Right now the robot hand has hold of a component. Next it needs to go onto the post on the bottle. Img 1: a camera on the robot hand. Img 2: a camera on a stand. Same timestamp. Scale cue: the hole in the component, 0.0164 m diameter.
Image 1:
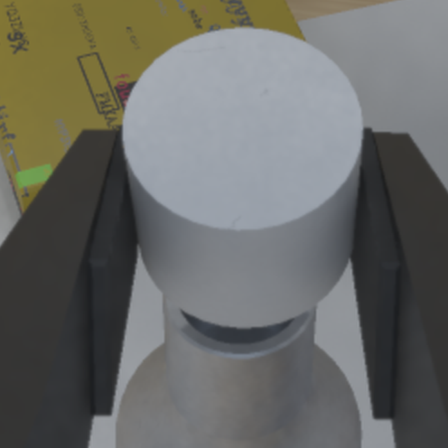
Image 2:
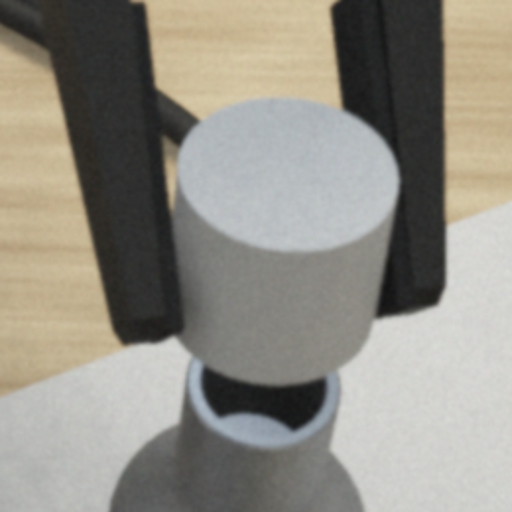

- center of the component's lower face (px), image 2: (267, 308)
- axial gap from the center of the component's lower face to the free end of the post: 11.4 mm
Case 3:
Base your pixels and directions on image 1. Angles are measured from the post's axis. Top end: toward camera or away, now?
toward
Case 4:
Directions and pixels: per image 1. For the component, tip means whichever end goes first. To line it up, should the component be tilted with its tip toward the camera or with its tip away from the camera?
Tilt it 7° with its tip toward the camera.
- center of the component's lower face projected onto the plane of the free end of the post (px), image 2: (256, 374)
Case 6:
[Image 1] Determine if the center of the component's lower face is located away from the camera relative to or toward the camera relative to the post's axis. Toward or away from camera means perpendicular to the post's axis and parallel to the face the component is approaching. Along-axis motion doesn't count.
toward
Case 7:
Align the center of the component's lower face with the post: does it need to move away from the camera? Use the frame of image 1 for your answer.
yes
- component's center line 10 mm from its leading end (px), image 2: (278, 236)
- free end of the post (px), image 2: (263, 383)
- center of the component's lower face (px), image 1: (246, 230)
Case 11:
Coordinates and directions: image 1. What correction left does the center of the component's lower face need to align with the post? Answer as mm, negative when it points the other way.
0.6
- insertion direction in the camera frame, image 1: [-0.01, 0.66, 0.75]
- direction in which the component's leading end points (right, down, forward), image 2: [0.00, 0.66, 0.75]
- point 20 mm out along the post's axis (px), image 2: (285, 264)
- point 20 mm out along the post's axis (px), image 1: (240, 164)
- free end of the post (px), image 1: (239, 290)
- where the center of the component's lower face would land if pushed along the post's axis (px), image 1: (245, 299)
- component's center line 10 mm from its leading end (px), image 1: (244, 176)
